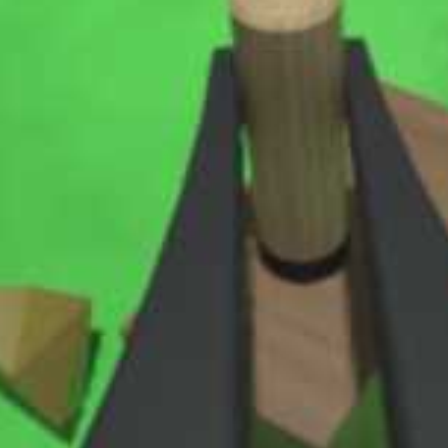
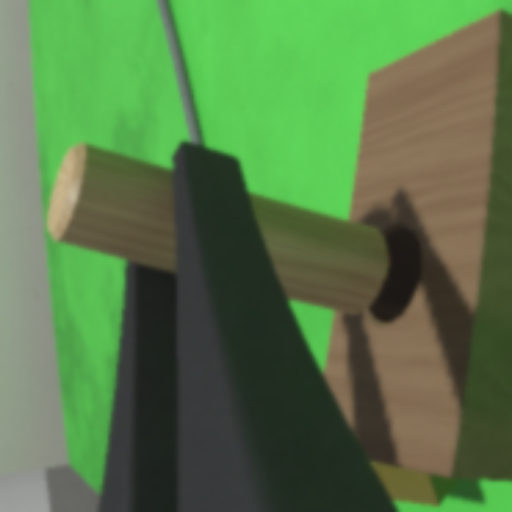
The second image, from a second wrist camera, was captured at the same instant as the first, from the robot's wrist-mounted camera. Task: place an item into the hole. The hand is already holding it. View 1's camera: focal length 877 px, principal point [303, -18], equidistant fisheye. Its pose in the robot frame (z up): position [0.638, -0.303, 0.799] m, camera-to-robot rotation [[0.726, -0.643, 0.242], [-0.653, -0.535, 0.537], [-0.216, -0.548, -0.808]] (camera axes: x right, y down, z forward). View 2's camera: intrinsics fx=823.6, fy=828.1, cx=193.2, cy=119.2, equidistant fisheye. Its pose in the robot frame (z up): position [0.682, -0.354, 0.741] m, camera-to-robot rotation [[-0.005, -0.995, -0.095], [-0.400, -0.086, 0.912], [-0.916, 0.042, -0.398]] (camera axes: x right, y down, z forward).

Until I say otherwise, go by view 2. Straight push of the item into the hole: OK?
Yes. It's lined up and straight, so guide it straight in.
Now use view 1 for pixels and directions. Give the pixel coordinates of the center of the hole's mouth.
[303, 241]
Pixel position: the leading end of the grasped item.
[302, 229]
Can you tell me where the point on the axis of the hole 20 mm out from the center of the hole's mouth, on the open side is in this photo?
[298, 167]
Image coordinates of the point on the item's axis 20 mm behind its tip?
[296, 150]
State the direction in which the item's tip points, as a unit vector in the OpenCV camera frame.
[0.04, 0.78, 0.62]
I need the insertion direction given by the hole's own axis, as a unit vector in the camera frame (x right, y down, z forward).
[0.04, 0.78, 0.63]
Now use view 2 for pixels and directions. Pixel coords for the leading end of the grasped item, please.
[366, 271]
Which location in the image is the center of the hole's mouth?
[389, 274]
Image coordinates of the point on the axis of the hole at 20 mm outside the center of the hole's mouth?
[284, 247]
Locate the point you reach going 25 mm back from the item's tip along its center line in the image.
[227, 235]
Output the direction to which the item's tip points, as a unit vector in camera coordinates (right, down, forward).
[0.91, 0.29, 0.30]
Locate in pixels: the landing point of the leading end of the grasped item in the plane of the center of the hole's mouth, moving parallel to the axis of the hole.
[390, 277]
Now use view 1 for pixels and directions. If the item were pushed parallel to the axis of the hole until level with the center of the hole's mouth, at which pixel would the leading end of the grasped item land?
[303, 245]
